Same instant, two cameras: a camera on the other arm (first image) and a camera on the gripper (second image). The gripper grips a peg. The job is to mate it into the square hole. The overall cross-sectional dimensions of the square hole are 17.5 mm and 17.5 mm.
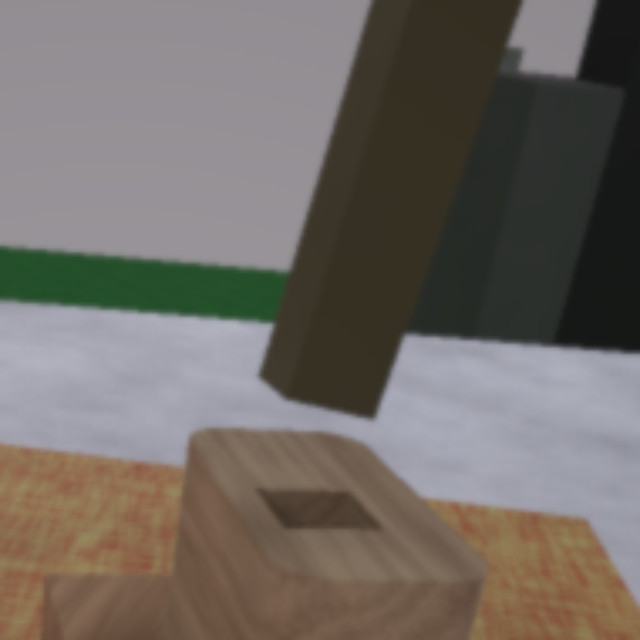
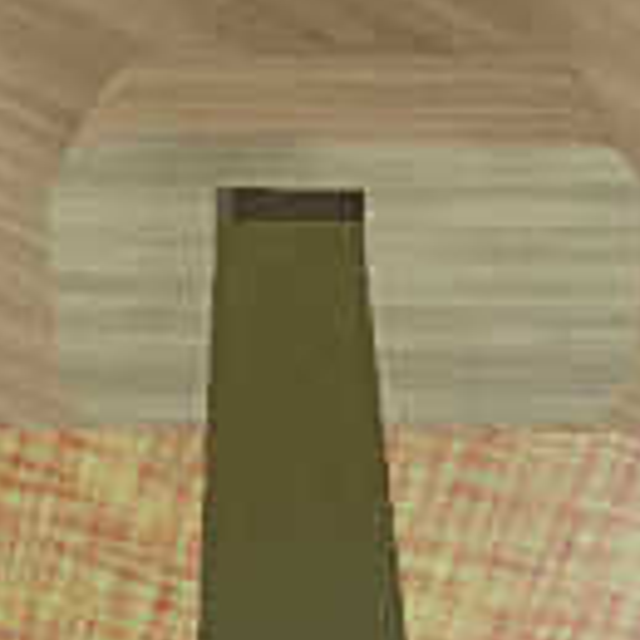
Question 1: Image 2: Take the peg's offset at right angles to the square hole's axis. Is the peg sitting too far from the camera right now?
No

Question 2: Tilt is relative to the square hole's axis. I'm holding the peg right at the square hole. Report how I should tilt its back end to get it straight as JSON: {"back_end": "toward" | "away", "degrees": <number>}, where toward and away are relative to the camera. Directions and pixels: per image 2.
{"back_end": "toward", "degrees": 9}

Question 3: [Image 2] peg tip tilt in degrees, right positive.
-4

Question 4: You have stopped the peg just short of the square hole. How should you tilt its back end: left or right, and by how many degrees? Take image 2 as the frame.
Left, 4°
